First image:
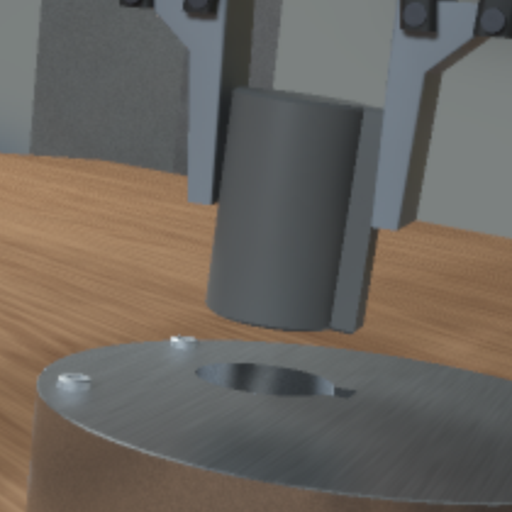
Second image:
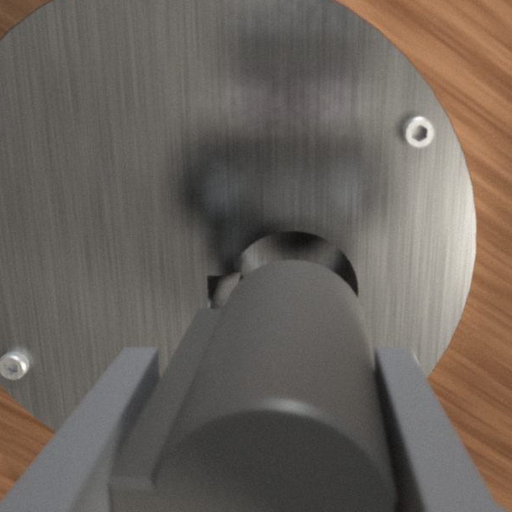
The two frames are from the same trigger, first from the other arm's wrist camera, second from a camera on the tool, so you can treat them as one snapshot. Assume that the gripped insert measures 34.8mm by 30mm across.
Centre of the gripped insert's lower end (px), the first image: (272, 314)
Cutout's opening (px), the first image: (264, 378)
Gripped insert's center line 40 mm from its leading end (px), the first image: (298, 133)
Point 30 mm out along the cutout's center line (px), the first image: (280, 245)
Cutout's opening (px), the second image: (293, 292)
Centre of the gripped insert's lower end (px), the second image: (293, 326)
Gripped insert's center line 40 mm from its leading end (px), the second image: (276, 467)
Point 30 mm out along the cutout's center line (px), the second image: (291, 368)
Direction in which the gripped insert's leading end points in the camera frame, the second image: [0.05, -0.19, 0.98]
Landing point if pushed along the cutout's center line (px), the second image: (293, 294)
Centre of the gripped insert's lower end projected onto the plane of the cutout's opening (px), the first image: (264, 378)

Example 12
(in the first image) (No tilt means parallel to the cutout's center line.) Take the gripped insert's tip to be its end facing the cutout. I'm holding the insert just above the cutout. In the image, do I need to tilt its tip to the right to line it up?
Yes

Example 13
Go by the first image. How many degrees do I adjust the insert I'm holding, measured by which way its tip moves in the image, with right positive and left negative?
2°

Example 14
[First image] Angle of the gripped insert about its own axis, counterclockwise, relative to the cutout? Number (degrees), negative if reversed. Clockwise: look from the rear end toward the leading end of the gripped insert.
0

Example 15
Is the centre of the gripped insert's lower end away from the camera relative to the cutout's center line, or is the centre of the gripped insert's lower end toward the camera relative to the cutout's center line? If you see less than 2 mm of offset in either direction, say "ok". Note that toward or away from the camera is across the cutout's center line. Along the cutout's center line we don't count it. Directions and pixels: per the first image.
ok

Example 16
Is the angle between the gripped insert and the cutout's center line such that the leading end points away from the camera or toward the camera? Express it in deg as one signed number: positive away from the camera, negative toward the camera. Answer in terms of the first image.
4

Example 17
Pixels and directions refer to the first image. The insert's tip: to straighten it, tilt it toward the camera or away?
Toward, by 4°.
